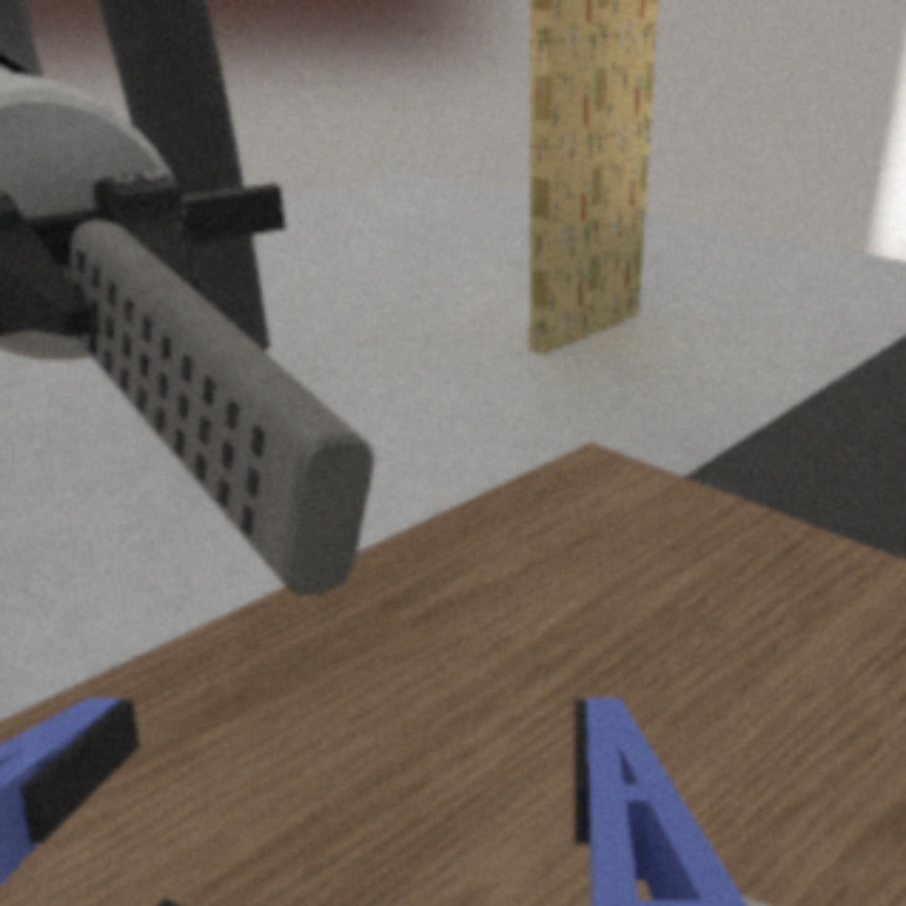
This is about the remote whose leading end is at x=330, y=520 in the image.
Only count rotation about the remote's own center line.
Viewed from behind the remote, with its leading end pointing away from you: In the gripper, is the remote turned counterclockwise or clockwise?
Counterclockwise
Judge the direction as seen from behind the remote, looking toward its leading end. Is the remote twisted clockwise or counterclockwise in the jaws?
Counterclockwise
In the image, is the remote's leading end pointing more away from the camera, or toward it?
Toward
